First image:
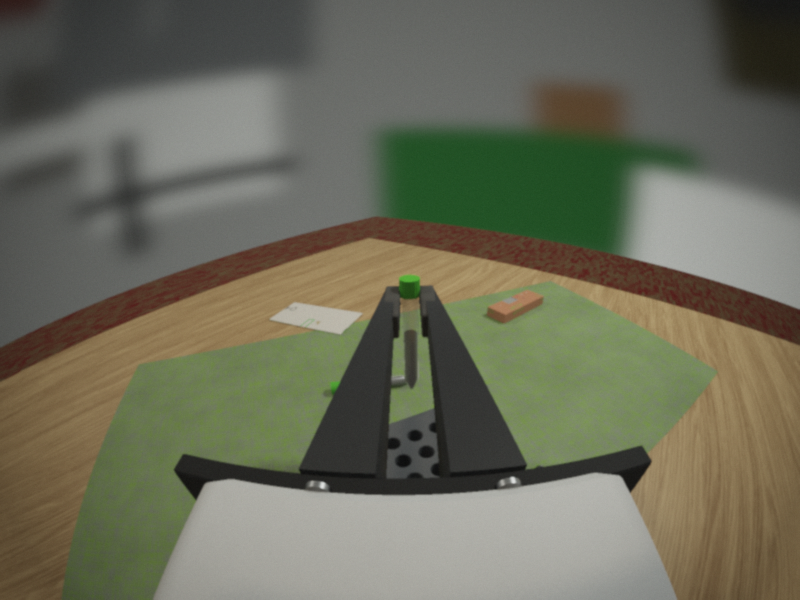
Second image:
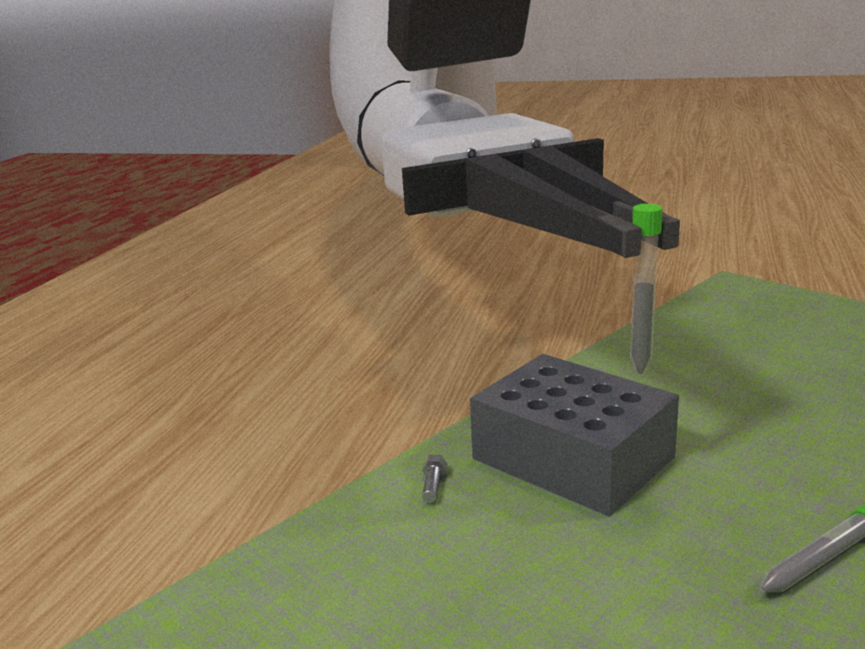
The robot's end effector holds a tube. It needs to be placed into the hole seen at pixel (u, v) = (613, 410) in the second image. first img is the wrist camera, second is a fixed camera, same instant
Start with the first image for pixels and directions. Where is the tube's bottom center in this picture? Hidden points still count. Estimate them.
(411, 388)
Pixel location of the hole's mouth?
(414, 435)
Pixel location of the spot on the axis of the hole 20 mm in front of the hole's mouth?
(414, 410)
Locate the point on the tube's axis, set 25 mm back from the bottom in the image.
(411, 352)
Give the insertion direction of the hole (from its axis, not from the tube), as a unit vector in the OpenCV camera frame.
[0.04, 0.91, 0.41]
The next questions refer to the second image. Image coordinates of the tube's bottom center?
(640, 374)
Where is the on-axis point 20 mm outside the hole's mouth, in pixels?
(614, 367)
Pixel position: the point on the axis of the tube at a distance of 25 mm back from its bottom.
(642, 315)
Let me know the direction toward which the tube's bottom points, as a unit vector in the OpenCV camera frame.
[0.06, 0.91, 0.40]
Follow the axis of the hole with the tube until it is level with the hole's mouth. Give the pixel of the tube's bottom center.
(637, 426)
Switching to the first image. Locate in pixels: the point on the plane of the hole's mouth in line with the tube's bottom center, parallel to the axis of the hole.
(412, 417)
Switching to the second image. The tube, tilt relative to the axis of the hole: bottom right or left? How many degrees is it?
0 degrees
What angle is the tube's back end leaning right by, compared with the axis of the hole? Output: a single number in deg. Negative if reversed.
0
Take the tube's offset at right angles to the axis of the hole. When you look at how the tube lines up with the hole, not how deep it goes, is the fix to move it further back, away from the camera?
Yes
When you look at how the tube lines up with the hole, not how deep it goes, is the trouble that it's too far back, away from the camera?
No
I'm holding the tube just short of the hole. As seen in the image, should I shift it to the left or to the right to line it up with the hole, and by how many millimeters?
To the left, 10.0 mm
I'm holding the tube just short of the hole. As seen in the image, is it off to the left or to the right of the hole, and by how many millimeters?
To the right, 10.0 mm
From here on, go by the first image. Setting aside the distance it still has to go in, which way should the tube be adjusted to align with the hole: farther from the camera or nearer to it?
Nearer
